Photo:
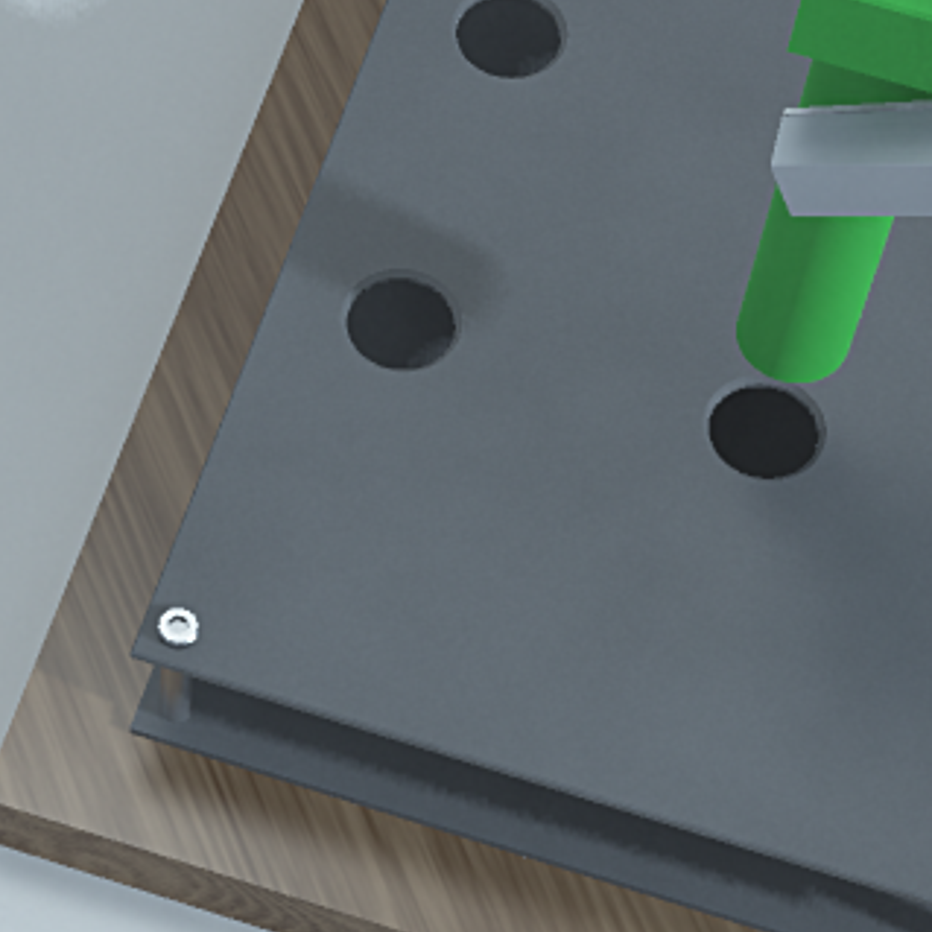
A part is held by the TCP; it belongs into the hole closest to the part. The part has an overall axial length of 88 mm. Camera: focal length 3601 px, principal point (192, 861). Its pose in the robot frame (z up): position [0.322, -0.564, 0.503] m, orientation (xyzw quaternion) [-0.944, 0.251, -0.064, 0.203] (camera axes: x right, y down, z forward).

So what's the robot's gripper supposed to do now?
It's lined up and straight, so slide it straight in.
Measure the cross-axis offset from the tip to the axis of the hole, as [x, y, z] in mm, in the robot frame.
[0.1, 0.0, 0.0]
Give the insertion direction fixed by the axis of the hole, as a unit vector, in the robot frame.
[0.00, 0.00, -1.00]
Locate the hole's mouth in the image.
(764, 427)
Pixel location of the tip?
(792, 334)
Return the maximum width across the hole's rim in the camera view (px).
112
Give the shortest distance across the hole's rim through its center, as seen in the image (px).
94
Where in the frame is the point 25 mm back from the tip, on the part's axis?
(824, 234)
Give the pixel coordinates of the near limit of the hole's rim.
(750, 473)
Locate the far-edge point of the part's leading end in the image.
(807, 288)
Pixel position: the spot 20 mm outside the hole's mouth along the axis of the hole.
(787, 355)
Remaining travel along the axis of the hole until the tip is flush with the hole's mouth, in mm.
26 mm
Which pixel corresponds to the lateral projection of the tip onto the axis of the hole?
(793, 334)
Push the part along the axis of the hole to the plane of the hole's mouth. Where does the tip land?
(763, 427)
